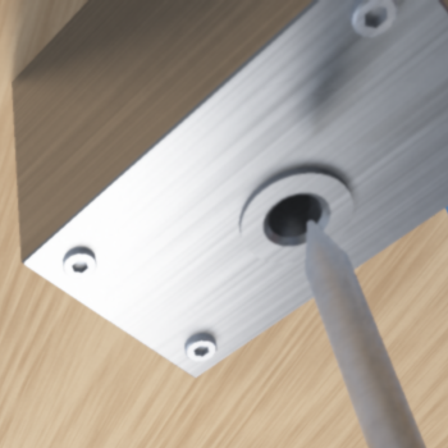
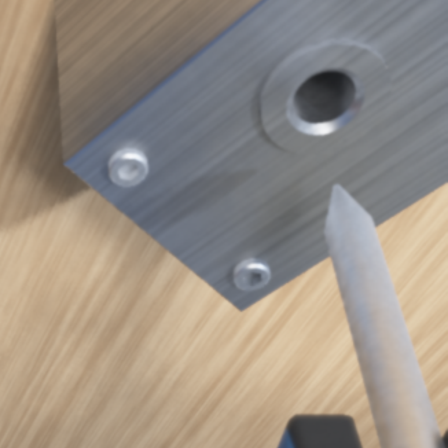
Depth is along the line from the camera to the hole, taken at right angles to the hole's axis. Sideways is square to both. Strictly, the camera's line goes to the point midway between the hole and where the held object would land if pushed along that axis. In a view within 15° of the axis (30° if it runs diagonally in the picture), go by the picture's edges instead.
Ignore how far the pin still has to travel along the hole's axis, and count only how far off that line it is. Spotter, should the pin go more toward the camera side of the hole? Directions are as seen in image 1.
No
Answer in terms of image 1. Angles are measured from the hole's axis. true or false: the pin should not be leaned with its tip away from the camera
false
